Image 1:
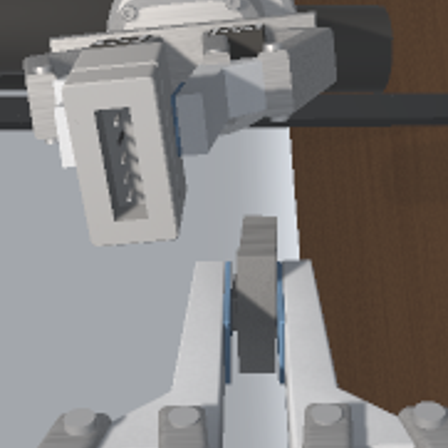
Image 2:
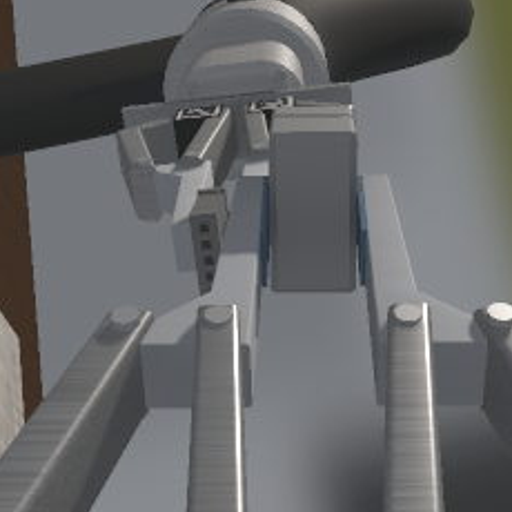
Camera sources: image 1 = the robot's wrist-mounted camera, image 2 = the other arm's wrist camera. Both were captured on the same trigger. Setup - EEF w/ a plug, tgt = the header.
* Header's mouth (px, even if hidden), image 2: (312, 180)
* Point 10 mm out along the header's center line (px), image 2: (312, 167)
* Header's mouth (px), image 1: (121, 165)
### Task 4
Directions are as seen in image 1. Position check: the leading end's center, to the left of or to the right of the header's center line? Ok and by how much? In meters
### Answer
0.0308 m right
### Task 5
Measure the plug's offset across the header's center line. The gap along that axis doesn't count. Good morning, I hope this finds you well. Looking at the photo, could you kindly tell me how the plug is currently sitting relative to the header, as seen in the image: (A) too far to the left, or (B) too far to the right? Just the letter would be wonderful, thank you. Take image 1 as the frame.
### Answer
B
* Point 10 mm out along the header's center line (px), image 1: (114, 187)
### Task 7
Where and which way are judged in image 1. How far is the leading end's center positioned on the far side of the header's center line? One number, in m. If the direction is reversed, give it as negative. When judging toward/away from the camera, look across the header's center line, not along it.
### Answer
+0.0147
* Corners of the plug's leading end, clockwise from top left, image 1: (243, 214), (277, 215), (277, 319), (245, 318)
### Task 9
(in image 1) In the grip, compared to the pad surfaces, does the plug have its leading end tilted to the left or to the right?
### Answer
Right
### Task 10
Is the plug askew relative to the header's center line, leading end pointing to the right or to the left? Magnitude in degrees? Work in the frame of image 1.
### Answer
2 degrees right
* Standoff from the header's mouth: 0.0065 m
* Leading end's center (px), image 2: (208, 260)
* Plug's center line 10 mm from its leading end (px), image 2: (214, 245)
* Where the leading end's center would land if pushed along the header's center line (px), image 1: (261, 252)
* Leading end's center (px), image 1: (261, 268)
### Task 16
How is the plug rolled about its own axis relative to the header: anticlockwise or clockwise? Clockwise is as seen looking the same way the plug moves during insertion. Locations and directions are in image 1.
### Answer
Clockwise
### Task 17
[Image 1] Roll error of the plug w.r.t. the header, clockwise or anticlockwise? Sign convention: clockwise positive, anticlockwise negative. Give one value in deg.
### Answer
+6
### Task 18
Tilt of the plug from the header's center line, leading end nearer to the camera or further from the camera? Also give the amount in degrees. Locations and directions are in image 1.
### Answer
1 degree nearer
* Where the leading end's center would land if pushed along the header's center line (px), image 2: (205, 271)
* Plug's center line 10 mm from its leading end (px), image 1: (258, 294)
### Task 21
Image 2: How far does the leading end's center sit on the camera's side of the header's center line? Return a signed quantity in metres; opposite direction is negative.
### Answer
-0.0263
